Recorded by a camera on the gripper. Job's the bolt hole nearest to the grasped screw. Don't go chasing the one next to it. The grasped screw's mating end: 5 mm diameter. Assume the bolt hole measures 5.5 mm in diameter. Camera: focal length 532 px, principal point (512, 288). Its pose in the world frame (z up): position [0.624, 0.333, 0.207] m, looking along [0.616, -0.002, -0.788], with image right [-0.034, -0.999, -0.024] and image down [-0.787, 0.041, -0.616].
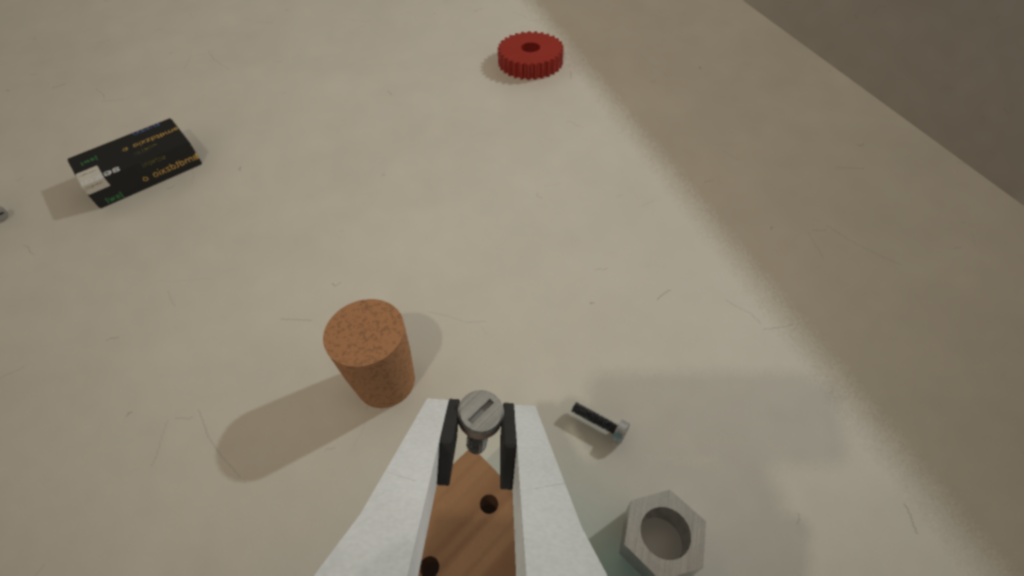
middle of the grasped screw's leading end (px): (476, 444)
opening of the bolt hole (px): (489, 504)
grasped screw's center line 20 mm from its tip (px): (480, 416)
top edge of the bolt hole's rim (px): (489, 494)
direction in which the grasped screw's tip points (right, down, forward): [-0.10, 0.54, 0.83]
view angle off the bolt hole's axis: 12°
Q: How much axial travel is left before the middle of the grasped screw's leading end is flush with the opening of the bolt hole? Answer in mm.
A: Unclear from nearly end-on: about 29 to 47 mm. A side view would settle it.
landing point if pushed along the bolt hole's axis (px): (477, 482)
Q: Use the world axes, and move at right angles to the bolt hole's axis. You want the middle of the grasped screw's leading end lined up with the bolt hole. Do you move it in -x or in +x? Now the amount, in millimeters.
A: -x, 6.0 mm
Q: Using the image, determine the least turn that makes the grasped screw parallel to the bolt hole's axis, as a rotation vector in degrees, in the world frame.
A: [-3, 1, 0]
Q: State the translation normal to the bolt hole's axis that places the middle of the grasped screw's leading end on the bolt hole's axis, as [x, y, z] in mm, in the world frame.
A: [-6.0, -3.4, -0.7]
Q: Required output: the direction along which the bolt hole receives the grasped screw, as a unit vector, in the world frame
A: [0.07, 0.07, -0.99]
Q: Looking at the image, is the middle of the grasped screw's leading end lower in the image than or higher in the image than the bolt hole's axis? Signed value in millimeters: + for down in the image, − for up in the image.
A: -6.0
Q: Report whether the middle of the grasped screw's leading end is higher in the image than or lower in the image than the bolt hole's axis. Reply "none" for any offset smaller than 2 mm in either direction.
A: higher
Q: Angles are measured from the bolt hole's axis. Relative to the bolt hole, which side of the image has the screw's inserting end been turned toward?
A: Left
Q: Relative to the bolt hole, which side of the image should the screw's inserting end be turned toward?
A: Right
